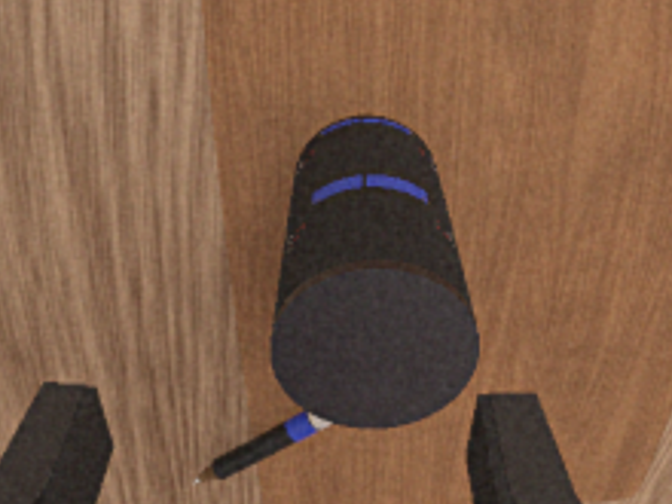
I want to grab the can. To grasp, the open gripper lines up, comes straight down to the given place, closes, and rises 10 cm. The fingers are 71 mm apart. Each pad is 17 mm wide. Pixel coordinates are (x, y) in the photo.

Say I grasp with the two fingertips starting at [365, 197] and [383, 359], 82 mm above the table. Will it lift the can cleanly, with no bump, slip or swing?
Yes.
